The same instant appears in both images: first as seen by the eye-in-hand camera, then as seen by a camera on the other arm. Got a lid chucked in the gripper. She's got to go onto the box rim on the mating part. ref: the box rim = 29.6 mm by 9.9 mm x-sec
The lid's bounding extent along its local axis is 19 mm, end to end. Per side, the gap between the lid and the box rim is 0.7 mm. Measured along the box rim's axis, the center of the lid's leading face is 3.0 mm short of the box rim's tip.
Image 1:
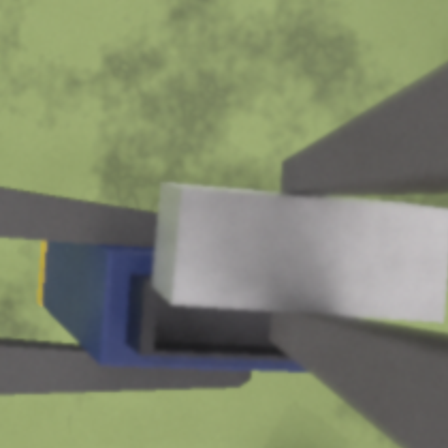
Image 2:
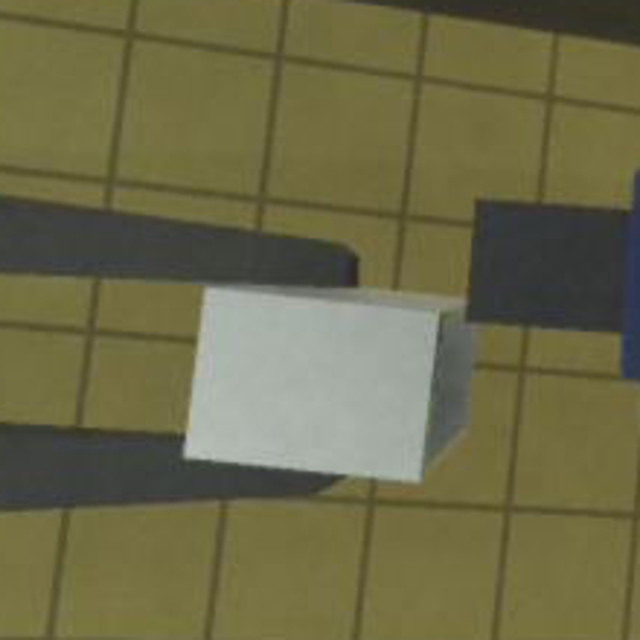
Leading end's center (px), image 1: (279, 243)
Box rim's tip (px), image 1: (250, 322)
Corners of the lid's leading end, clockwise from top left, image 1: (160, 182), (402, 202), (394, 302), (151, 285)
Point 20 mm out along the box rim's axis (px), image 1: (292, 340)
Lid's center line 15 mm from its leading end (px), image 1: (306, 253)
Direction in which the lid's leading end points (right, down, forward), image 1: [-0.17, 0.00, 0.99]
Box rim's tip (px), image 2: (494, 261)
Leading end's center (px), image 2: (455, 381)
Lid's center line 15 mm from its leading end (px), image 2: (288, 363)
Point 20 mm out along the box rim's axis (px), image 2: (270, 245)
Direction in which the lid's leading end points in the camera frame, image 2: [0.99, 0.11, 0.02]
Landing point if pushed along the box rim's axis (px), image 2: (488, 383)
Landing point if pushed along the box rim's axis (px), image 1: (273, 242)
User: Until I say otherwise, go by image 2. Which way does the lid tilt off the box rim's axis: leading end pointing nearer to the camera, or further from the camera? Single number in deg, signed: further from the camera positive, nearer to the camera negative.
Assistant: 3
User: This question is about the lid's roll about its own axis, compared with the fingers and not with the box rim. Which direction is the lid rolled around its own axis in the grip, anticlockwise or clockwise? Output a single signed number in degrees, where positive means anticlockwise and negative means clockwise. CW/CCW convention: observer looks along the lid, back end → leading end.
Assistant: 0
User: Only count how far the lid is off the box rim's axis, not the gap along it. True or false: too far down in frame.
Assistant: True
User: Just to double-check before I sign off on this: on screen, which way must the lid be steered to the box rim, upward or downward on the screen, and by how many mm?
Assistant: Upward, 10.8 mm
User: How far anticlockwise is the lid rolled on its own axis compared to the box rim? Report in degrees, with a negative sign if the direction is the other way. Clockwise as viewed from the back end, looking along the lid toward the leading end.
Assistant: -1
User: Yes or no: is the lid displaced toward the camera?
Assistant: No
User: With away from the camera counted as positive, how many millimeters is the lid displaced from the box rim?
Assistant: 2.9 mm
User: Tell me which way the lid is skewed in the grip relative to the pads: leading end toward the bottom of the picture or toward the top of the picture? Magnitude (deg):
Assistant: Down, 4°
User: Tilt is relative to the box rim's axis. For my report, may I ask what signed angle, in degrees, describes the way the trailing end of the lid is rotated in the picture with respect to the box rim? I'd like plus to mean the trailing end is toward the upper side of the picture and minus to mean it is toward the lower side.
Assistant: +2°
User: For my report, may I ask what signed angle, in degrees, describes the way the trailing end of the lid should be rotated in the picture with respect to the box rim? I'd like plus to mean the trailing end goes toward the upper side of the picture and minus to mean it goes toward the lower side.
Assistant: -2°
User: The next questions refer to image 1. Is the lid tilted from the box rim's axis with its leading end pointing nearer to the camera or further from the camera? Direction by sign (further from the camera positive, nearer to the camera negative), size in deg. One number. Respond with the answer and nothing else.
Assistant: 2
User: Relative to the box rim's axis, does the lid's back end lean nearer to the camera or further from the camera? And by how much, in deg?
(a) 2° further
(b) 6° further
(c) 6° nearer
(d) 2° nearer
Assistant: d
